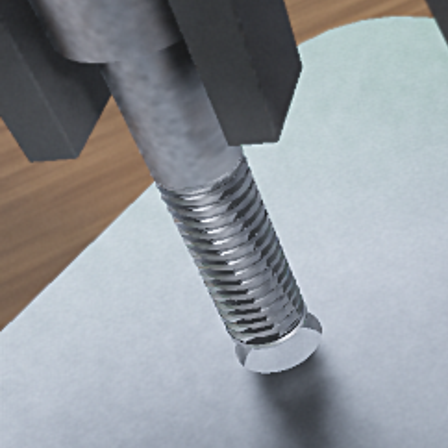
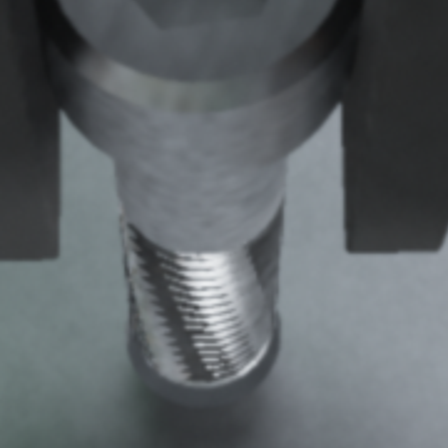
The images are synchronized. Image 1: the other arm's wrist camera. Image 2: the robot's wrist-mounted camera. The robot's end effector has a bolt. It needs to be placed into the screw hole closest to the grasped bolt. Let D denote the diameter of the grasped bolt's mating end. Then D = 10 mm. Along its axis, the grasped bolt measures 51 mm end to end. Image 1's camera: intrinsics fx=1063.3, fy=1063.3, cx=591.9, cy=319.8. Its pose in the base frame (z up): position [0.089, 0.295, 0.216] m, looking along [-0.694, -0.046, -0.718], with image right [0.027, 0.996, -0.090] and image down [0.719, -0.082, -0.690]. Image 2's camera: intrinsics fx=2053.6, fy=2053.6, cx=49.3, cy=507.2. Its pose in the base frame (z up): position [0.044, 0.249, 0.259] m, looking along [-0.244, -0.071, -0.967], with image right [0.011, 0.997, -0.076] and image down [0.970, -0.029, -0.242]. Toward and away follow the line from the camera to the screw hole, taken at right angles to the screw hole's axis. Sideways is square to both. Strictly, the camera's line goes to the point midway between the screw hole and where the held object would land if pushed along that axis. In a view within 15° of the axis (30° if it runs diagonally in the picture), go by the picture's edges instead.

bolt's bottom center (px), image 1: (268, 322)
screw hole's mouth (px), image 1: (278, 339)
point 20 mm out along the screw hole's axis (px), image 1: (225, 220)
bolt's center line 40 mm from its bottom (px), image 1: (141, 37)
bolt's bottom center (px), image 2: (202, 321)
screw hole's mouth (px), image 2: (203, 332)
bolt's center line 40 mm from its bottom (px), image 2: (199, 53)
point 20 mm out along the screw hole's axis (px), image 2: (201, 226)
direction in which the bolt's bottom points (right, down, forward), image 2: [0.08, 0.25, 0.97]
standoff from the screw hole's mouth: 0.37 cm
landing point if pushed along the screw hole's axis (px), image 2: (202, 338)
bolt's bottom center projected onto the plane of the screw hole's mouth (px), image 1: (277, 342)

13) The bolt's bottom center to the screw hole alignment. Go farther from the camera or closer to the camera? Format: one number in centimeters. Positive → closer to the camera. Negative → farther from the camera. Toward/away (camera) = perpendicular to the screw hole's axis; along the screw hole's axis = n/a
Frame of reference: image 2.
-0.05

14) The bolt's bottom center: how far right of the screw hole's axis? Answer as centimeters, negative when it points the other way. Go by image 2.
0.00

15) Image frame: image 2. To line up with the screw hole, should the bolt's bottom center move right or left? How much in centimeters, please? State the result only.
0.00 cm
